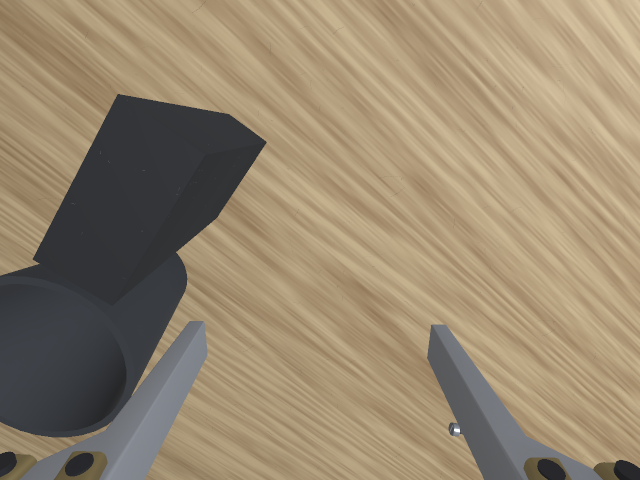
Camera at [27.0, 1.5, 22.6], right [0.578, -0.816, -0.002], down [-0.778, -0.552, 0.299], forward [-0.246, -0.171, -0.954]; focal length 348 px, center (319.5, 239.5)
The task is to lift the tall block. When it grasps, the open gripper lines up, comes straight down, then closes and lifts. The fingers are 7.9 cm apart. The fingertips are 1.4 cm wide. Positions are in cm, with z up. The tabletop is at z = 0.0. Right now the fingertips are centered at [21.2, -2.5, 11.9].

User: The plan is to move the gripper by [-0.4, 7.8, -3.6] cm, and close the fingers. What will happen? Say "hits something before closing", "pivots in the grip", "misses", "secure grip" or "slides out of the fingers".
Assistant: secure grip

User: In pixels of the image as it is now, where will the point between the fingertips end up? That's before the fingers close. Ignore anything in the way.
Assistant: [160, 203]

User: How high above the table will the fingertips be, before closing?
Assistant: 8.2 cm
